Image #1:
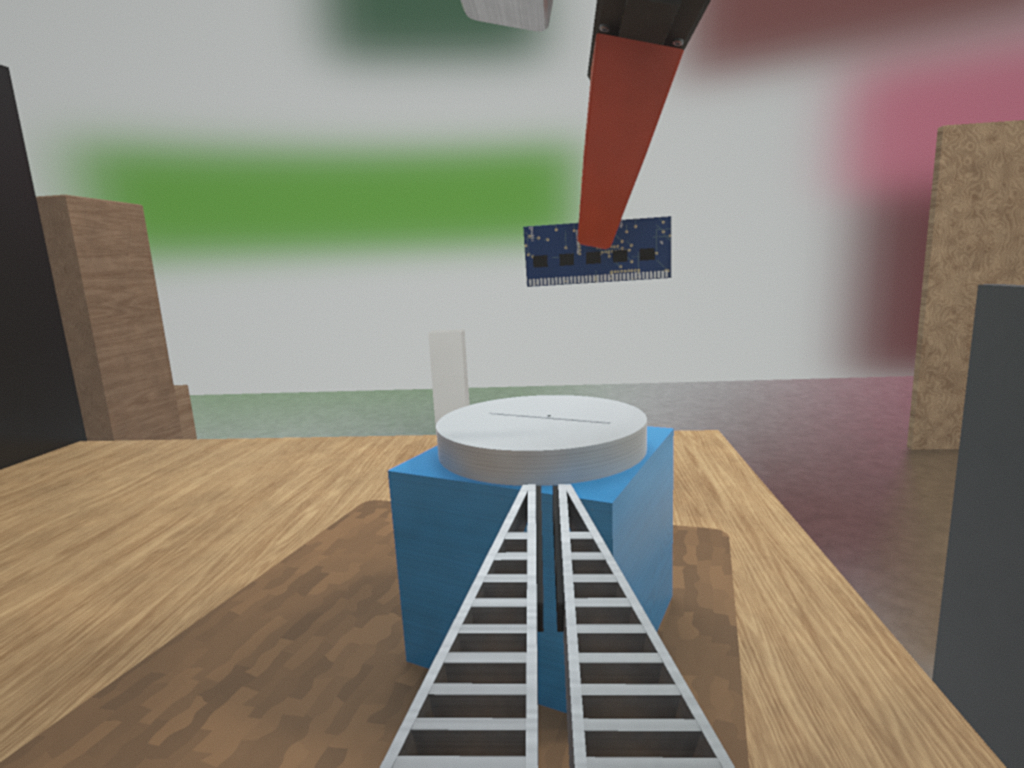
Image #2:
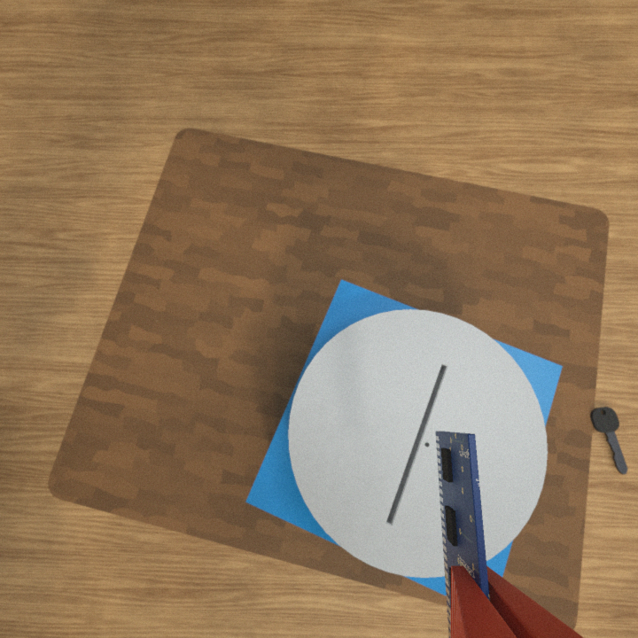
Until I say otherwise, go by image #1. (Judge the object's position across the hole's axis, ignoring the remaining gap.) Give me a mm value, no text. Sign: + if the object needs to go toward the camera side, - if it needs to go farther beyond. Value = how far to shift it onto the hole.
-10.2

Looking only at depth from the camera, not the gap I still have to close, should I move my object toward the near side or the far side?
Toward the far side.

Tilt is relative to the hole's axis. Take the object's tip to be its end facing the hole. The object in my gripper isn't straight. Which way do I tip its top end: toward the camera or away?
Away from the camera.

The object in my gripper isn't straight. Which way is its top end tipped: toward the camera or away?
Toward the camera.

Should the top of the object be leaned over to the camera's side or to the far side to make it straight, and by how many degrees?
To the far side, 2 degrees.

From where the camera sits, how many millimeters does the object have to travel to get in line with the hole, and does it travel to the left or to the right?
31.1 mm, to the left
